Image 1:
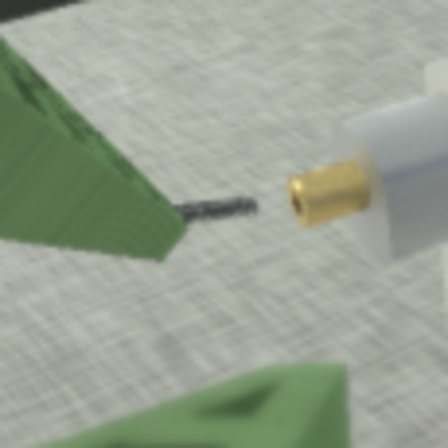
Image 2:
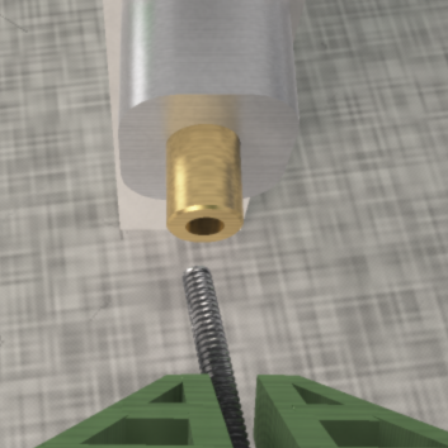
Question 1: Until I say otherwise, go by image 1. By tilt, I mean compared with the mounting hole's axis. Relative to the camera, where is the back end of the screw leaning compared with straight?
Toward the camera
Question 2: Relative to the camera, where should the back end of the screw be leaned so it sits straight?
Away from the camera
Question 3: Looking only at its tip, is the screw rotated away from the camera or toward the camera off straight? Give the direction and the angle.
Away from the camera, 13.9°
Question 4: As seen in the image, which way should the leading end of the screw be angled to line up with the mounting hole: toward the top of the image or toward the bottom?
top
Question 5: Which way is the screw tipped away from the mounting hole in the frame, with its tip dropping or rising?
dropping
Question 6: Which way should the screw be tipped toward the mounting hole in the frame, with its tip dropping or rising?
rising
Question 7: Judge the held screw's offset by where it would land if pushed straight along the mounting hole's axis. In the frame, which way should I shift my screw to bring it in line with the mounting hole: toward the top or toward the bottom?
bottom
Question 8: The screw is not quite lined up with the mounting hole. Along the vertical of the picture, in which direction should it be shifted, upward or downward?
Downward
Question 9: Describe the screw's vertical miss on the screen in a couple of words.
Too far up
